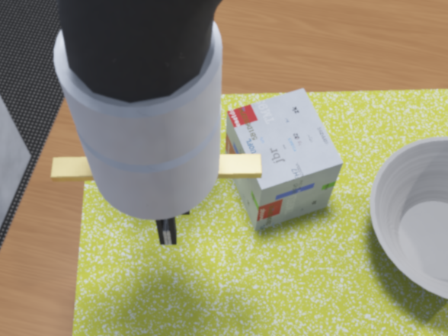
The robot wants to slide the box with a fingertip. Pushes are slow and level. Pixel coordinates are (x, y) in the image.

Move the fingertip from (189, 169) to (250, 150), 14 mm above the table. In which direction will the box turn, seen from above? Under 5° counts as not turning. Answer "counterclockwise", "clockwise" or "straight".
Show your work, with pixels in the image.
In the image, it goes mostly right.
The center of mass is at (278, 161). Projected to the push's height, it's at (276, 175).
The push's line passes above the center of mass.
Pushing right, above the center of mass, turns it clockwise.
Answer: clockwise
